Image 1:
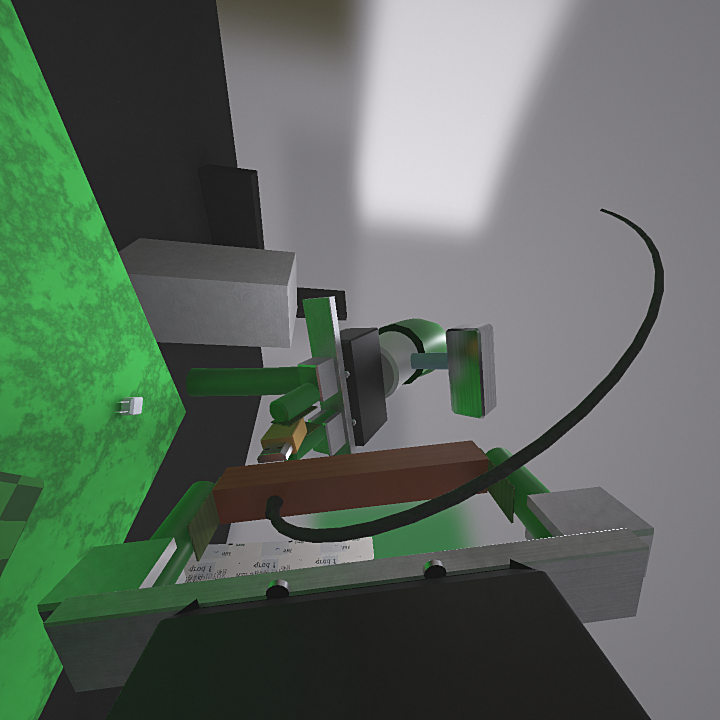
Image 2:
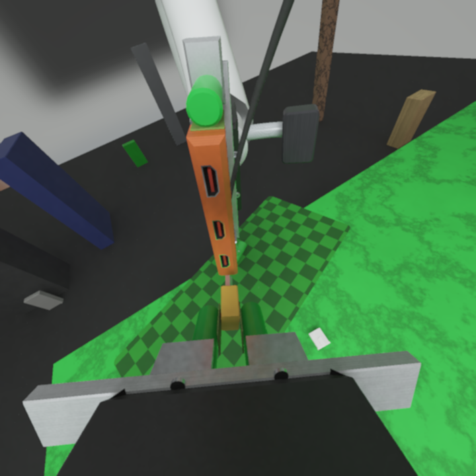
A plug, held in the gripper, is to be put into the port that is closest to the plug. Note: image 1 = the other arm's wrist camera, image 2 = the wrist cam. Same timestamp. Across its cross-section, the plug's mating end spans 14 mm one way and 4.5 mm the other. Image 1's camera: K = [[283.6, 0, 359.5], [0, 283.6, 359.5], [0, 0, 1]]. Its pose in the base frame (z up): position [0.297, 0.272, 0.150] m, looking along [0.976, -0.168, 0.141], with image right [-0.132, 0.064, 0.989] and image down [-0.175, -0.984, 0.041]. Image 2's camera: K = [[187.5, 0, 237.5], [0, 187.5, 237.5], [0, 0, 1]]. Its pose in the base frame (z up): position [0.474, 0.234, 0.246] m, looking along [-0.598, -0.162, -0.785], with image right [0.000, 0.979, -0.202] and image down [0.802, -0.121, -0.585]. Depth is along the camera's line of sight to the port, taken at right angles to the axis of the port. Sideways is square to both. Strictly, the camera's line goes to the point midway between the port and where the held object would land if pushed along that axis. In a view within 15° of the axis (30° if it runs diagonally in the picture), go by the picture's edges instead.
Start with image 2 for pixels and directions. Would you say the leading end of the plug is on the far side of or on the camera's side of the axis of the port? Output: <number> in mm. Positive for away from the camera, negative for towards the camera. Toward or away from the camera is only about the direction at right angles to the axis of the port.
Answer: 7.7

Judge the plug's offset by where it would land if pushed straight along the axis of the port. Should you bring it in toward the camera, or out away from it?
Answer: In toward the camera

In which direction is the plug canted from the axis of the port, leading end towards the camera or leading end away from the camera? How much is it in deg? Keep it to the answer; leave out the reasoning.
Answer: 8° away

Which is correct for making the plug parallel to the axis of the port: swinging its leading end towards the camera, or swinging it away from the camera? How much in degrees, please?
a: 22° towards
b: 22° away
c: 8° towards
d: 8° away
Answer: c

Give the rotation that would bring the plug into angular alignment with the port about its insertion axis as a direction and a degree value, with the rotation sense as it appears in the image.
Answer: anticlockwise 6 deg

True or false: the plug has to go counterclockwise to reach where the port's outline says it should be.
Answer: True.

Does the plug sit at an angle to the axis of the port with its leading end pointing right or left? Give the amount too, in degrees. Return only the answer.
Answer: 1° left
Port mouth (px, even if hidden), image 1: x=283, y=474
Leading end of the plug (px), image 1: x=271, y=458
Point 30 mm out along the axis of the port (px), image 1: x=295, y=438
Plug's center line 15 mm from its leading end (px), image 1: x=282, y=440
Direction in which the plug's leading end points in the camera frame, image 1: [-0.08, 0.28, -0.96]
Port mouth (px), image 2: x=224, y=261
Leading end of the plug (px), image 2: x=228, y=281
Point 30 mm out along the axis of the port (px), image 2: x=225, y=304
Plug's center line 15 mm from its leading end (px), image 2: x=229, y=301
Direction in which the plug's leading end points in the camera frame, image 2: [-0.07, -0.64, 0.76]
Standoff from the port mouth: 11.3 mm
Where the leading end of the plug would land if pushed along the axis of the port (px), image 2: x=228, y=267
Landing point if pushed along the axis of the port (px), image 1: x=264, y=473

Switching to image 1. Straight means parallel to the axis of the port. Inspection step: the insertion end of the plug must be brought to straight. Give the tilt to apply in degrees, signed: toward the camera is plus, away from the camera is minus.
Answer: 5°

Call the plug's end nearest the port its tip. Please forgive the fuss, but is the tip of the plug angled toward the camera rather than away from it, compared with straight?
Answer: No
